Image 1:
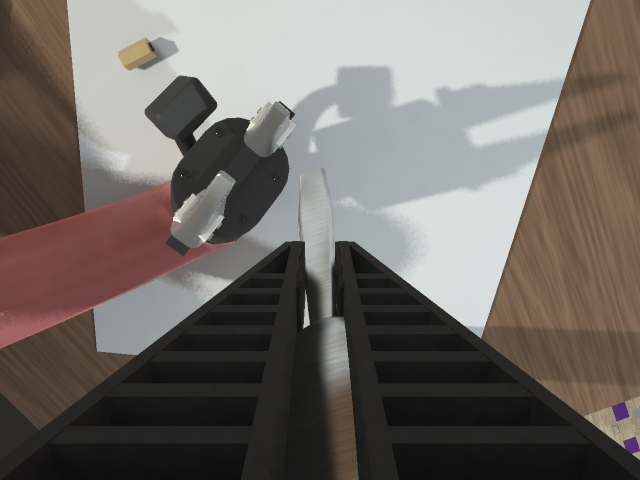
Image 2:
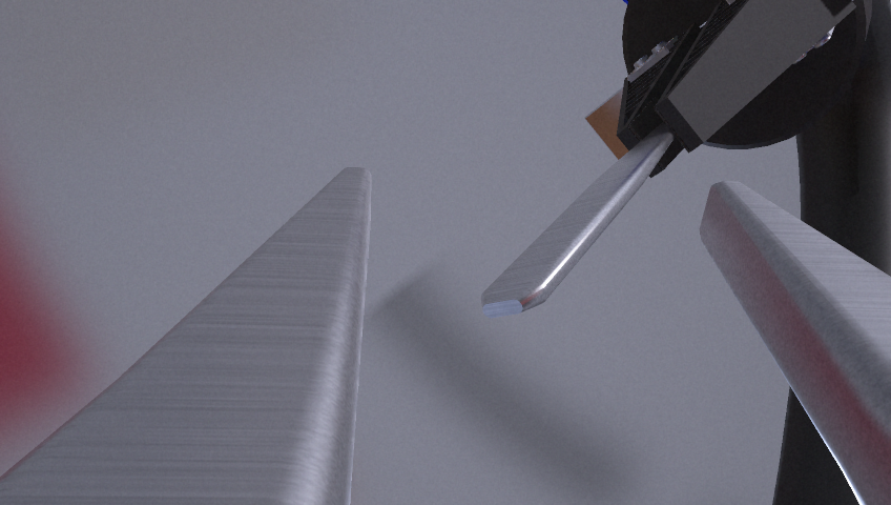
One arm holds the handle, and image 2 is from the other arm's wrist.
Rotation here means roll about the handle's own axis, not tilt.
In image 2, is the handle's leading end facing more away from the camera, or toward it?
toward

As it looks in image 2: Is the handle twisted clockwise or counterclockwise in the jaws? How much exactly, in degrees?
20° clockwise
